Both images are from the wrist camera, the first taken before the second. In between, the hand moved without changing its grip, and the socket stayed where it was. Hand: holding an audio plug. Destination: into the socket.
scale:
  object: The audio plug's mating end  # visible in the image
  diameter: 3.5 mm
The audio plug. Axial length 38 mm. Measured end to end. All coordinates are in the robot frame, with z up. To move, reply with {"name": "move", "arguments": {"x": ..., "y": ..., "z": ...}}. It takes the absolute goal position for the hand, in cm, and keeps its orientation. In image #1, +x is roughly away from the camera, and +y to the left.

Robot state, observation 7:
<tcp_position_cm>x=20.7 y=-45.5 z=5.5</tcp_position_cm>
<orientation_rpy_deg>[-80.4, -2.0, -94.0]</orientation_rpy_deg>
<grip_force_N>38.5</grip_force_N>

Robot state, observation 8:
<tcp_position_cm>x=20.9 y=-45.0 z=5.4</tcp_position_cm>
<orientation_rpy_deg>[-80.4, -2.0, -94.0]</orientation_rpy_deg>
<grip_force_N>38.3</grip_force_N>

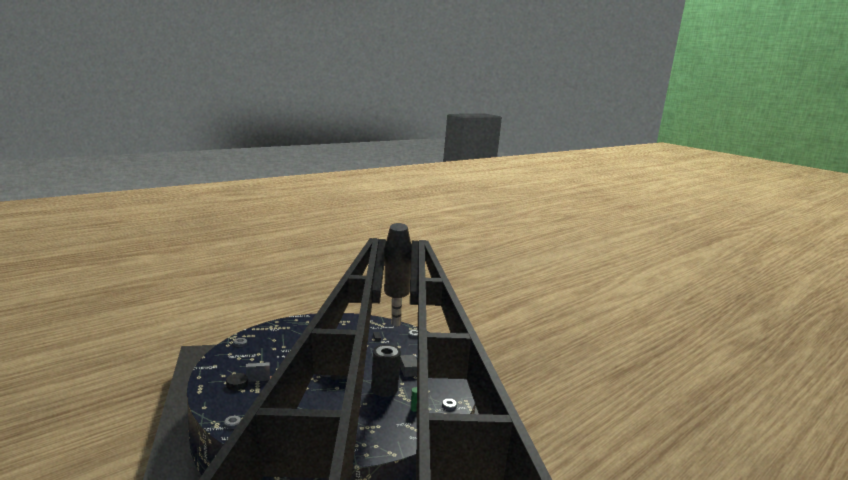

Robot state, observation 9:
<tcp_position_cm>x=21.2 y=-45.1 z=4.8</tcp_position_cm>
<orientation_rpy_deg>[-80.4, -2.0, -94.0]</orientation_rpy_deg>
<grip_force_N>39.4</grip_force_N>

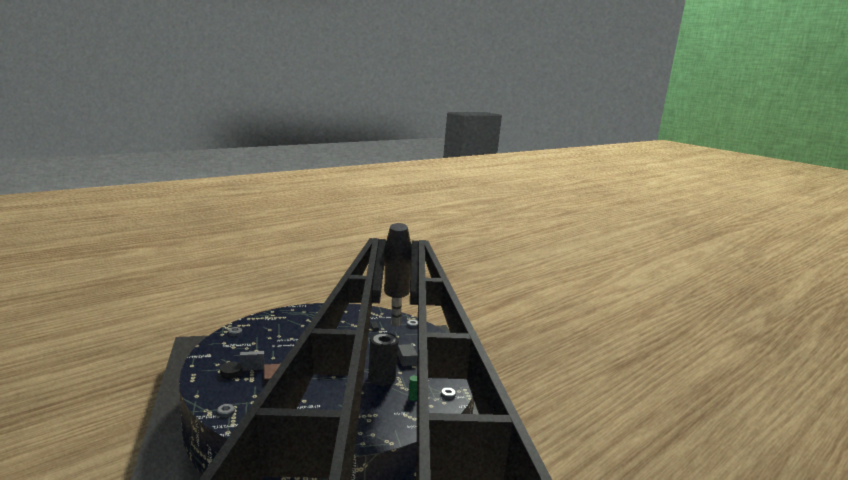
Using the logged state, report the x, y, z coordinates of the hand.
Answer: x=21.2 y=-45.1 z=4.8
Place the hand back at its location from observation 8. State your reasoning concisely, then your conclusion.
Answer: Now at x=21.2 y=-45.1 z=4.8
Move by x=-0.3 y=0.1 z=0.6
x: 21.2 - 0.3 = 20.9
y: -45.1 + 0.1 = -45.0
z: 4.8 + 0.6 = 5.4
Answer: {"name": "move", "arguments": {"x": 20.9, "y": -45.0, "z": 5.4}}
